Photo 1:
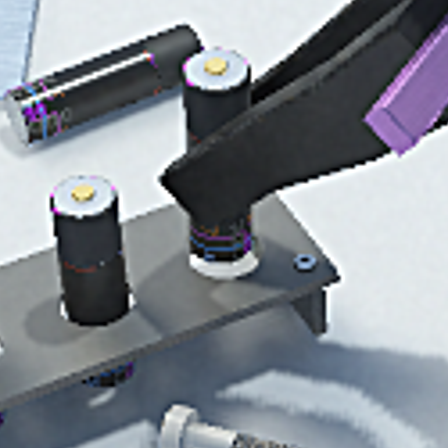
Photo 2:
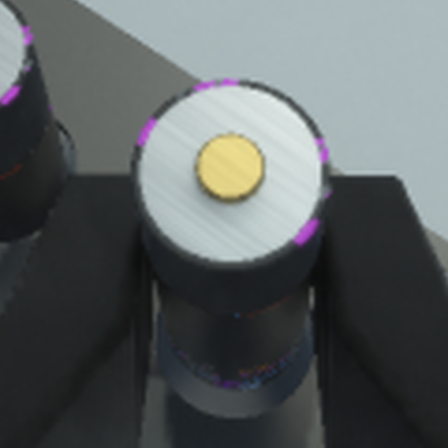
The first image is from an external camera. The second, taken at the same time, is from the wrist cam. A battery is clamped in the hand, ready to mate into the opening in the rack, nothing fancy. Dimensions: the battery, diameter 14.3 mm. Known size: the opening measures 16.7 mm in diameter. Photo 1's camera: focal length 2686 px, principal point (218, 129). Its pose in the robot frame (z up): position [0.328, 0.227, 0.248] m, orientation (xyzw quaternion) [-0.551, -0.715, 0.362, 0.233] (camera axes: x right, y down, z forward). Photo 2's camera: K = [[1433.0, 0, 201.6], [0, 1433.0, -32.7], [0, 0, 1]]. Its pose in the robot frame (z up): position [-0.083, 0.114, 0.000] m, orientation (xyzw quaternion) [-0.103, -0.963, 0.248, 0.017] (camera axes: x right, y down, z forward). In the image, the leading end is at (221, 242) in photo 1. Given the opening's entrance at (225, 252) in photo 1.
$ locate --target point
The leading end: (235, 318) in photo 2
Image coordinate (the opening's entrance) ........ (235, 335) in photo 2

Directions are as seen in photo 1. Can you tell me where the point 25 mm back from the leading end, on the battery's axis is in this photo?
(218, 158)
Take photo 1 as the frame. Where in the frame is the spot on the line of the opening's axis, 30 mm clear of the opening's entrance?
(216, 148)
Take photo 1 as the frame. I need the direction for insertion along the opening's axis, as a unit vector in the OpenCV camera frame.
[0.07, 0.77, 0.63]
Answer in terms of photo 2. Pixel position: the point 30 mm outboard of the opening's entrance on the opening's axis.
(235, 244)
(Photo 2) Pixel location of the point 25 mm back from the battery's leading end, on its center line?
(233, 258)
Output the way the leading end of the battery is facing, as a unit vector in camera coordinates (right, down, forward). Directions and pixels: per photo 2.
[0.03, 0.43, 0.90]
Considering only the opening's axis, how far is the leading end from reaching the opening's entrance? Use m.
0.0024 m
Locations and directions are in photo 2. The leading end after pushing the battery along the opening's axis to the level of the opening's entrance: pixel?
(235, 324)
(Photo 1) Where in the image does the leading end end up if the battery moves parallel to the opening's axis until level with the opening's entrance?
(221, 250)
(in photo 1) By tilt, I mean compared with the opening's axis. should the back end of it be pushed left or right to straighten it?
left
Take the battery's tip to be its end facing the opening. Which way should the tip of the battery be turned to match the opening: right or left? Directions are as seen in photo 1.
Right
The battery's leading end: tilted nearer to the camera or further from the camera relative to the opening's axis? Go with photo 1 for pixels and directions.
further
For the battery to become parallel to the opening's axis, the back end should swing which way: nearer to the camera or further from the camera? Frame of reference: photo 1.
further
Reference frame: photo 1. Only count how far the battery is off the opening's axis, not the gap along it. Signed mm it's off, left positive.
0.8 mm
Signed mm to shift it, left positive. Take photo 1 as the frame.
-0.8 mm
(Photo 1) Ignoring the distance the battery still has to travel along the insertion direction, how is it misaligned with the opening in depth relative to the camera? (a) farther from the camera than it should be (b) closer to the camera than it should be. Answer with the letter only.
a
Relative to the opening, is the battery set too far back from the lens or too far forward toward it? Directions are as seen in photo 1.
Too far back from the lens, 0.6 mm.
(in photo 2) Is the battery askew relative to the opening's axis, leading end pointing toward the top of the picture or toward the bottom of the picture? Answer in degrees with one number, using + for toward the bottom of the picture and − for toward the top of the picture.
-3
